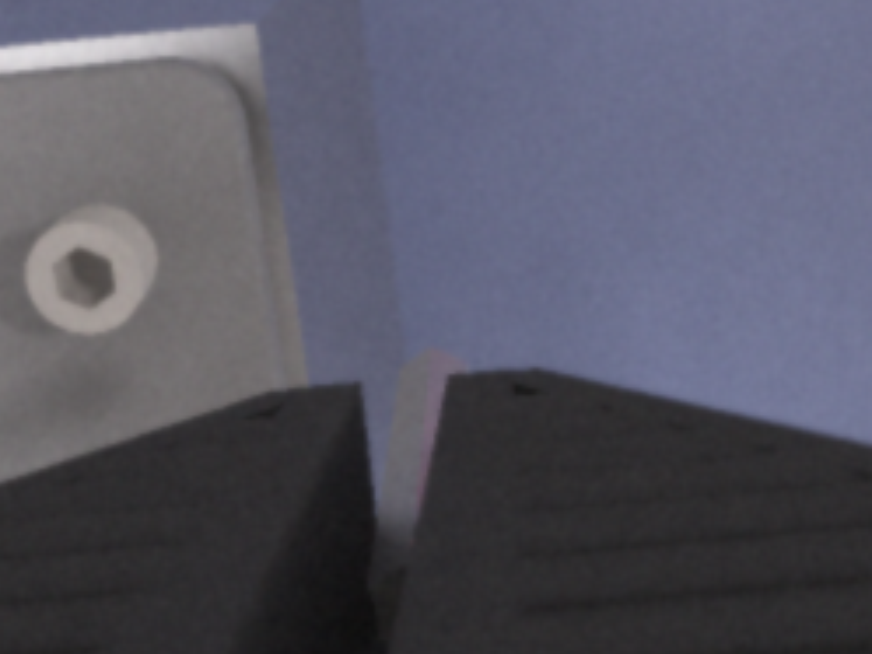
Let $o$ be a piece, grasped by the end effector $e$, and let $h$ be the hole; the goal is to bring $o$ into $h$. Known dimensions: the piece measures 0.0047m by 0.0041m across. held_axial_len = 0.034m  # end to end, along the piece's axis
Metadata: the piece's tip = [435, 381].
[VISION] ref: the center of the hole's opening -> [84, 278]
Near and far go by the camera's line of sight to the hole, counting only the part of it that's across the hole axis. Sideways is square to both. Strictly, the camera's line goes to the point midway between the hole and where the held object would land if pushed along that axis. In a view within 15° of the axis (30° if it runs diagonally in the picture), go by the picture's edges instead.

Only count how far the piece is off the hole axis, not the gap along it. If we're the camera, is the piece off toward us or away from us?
toward us
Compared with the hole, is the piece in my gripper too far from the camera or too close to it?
It's too close to the camera.
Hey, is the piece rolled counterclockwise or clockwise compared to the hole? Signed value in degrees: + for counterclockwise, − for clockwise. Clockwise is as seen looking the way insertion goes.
-1
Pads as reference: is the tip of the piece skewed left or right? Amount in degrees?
0°
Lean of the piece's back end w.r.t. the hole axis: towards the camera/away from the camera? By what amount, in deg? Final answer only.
0°
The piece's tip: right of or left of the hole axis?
right
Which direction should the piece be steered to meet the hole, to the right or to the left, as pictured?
It should be steered to the left.
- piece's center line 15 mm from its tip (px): [428, 463]
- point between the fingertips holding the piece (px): [421, 526]
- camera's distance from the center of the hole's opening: 14.6 cm
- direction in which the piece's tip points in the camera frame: [-0.06, -0.30, 0.95]
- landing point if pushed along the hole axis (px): [444, 269]
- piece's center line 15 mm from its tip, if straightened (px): [428, 463]
